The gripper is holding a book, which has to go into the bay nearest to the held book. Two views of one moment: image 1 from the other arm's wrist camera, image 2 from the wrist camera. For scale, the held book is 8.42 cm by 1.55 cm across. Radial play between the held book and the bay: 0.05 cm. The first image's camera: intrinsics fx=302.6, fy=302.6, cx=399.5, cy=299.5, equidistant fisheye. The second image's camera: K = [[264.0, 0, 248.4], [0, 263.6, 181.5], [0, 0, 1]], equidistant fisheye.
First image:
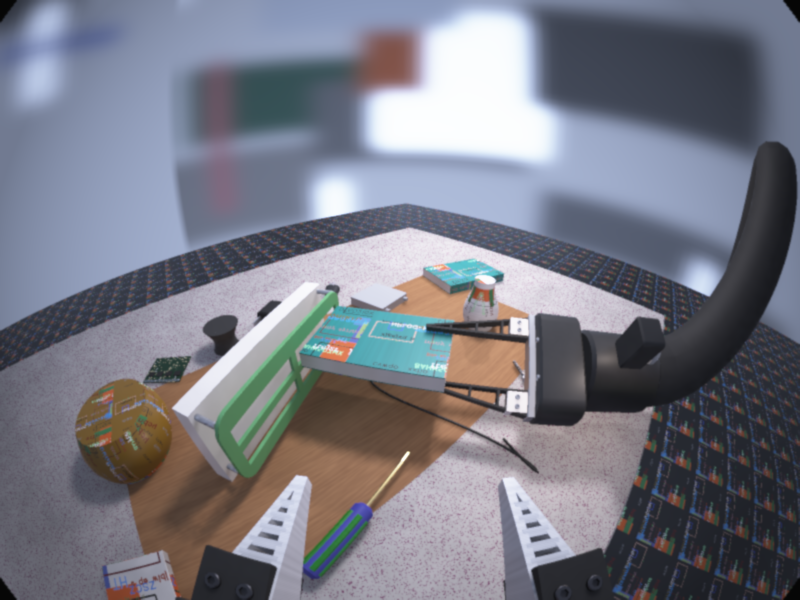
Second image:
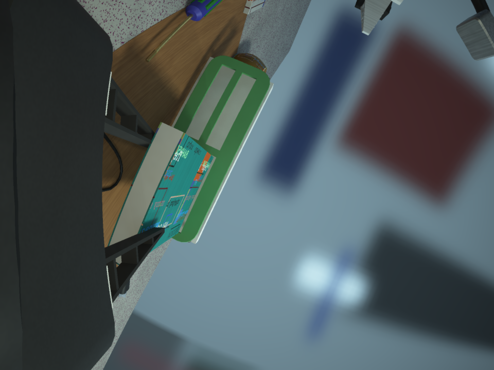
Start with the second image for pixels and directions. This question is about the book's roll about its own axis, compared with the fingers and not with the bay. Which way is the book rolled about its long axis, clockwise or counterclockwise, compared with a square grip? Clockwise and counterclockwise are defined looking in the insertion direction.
Clockwise
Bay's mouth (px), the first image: [318, 332]
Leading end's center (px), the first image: [321, 333]
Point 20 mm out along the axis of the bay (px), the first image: [337, 335]
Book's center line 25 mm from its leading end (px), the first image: [345, 337]
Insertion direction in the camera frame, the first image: [-0.97, -0.11, 0.20]
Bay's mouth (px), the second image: [190, 192]
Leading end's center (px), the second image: [188, 192]
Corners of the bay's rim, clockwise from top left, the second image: [201, 150], [216, 157], [180, 233], [166, 225]
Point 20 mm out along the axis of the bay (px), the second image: [185, 192]
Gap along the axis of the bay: 3 mm
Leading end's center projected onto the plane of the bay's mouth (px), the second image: [188, 192]
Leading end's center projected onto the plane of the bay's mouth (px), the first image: [319, 332]

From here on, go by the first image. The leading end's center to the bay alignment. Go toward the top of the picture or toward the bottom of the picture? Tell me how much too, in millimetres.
1 mm up
